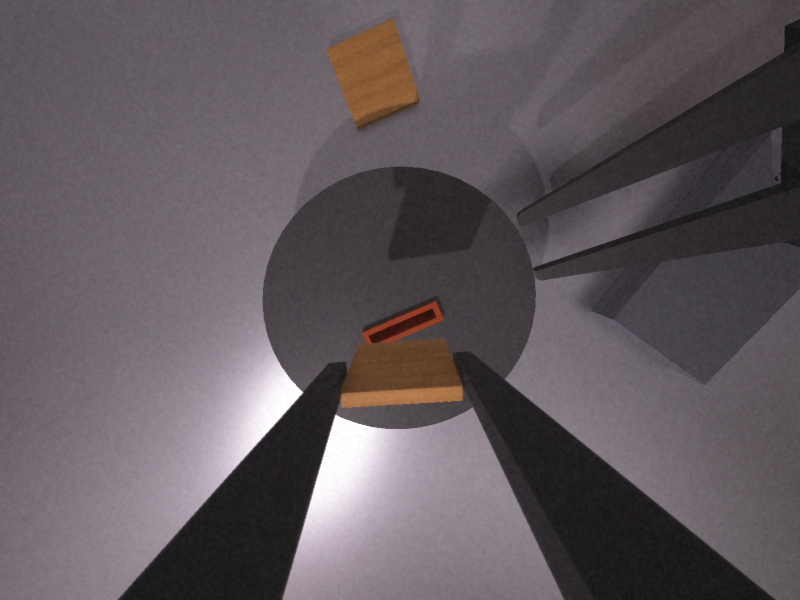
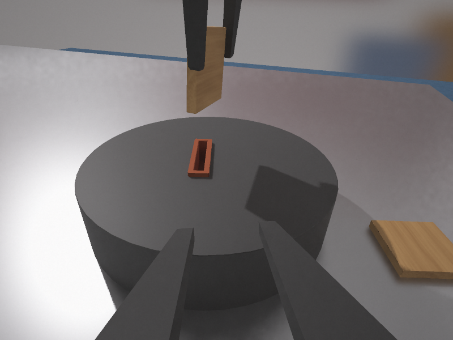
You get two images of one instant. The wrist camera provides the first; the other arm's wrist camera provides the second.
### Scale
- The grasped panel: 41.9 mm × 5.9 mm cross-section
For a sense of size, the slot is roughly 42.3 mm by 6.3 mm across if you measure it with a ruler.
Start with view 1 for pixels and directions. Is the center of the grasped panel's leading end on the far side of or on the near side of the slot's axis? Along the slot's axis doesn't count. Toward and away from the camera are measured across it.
near side
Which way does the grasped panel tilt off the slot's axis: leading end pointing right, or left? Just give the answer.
right
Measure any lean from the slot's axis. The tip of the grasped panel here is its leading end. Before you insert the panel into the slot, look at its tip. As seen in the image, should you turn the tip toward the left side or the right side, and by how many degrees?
The left side, 3 degrees
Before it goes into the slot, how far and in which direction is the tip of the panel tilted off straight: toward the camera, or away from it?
2° away from the camera
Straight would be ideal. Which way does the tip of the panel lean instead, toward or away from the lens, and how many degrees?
Away from the lens, 2°
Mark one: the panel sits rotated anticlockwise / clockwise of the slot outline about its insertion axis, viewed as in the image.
clockwise
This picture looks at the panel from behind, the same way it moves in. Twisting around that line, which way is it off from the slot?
Clockwise.
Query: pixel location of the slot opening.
x=402, y=326
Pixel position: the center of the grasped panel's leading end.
x=401, y=346
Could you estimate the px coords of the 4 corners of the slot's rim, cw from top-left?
x=368, y=335, x=432, y=308, x=436, y=317, x=372, y=344
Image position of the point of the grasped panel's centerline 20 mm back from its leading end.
x=401, y=365
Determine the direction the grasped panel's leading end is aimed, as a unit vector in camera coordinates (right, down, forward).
[0.01, -0.24, 0.97]
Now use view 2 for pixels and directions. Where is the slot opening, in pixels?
x=201, y=154
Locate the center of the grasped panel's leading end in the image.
x=205, y=104
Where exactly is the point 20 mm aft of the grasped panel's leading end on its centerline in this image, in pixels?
x=207, y=71
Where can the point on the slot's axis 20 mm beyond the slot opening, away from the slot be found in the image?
x=200, y=126
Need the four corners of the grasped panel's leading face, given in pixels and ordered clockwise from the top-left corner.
x=186, y=112, x=213, y=97, x=221, y=98, x=196, y=114
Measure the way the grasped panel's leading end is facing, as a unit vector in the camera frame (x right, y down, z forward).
[-0.08, 0.87, 0.48]
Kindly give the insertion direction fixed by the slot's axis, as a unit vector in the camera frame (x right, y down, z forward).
[-0.03, 0.85, 0.52]
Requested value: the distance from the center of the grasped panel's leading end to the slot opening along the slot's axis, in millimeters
34.1
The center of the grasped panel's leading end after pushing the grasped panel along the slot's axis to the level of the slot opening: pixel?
x=205, y=153
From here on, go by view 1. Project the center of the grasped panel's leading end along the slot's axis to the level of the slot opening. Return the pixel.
x=398, y=323
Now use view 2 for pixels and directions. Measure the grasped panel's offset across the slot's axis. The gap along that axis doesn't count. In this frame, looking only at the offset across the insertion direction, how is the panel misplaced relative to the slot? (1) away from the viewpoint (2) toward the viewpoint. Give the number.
1
